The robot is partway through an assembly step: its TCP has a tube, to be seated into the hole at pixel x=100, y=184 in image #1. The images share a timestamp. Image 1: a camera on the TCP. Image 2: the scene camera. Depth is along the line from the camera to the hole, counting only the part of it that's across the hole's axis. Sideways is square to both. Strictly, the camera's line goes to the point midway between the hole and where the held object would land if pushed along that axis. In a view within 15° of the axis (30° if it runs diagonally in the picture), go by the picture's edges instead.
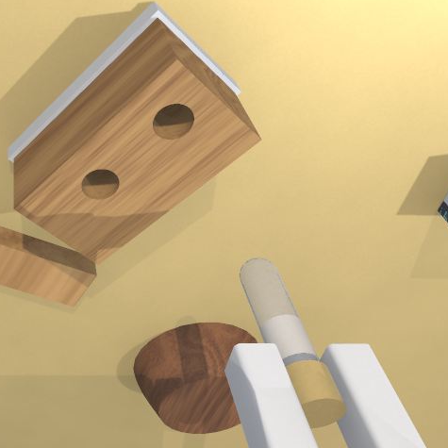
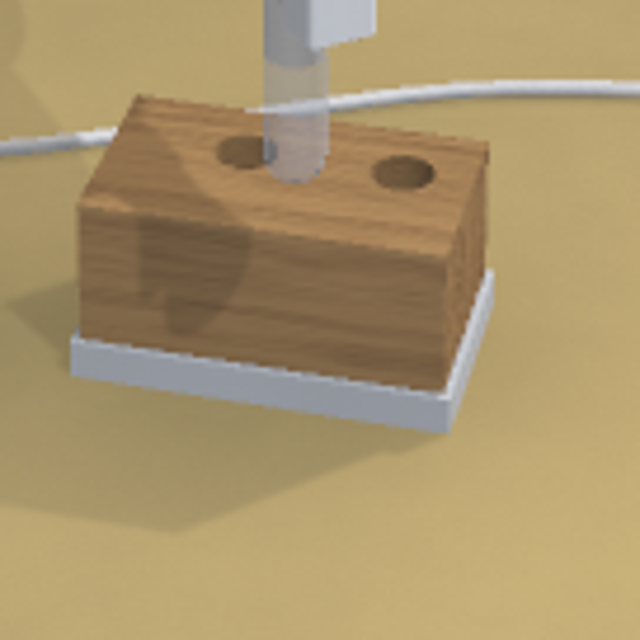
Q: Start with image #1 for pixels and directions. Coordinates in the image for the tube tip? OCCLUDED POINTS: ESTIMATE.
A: x=253, y=263

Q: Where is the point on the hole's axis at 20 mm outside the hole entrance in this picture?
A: x=110, y=239

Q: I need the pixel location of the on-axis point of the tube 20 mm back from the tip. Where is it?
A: x=282, y=330

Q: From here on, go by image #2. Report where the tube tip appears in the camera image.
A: x=294, y=178

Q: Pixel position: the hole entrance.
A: x=245, y=151

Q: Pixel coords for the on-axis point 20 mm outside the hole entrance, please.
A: x=245, y=29

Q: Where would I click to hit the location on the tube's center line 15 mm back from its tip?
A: x=294, y=80

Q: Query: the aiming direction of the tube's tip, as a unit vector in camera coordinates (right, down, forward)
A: [0.01, 0.91, 0.42]

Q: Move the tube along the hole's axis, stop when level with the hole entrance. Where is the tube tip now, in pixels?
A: x=294, y=292

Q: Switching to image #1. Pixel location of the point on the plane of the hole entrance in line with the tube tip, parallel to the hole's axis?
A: x=232, y=214

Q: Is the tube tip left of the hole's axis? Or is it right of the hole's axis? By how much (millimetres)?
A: 28 mm right

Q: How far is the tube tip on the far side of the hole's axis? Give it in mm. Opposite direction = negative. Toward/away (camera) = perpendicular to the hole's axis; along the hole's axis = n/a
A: 22

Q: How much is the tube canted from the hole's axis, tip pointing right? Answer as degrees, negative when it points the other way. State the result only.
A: 0

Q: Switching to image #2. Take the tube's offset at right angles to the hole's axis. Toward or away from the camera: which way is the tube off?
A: Toward the camera

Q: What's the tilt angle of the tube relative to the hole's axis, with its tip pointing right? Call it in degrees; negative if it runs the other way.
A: 0
